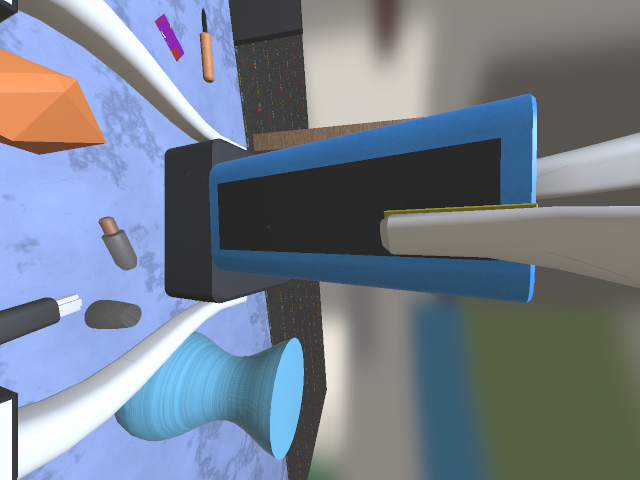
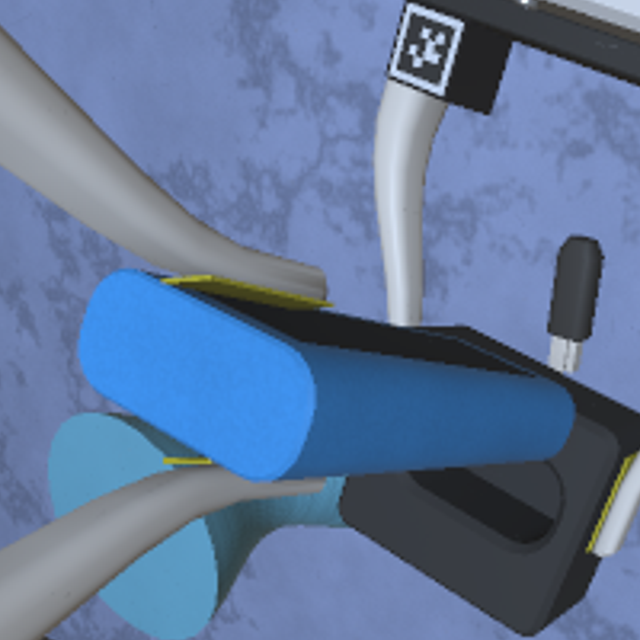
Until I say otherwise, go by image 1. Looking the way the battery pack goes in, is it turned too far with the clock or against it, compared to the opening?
Against it
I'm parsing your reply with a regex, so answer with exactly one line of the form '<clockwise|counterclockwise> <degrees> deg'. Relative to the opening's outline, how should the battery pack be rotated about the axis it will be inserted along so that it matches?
clockwise 3 deg
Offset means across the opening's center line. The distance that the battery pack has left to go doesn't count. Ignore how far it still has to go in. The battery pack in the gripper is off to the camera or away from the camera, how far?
To the camera, 19.2 mm.
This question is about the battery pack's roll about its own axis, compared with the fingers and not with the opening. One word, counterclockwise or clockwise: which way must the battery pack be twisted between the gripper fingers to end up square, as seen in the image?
counterclockwise
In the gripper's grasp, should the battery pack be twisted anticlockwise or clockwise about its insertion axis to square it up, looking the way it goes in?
Anticlockwise
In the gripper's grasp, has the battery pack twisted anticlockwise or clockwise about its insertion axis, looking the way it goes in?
Clockwise
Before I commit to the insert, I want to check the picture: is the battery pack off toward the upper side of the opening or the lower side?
It's off toward the upper side in the picture.
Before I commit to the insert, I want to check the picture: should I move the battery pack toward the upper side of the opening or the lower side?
Move it toward the lower side in the picture.
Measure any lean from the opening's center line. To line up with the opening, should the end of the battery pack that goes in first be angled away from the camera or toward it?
toward
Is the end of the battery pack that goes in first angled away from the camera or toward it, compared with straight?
away
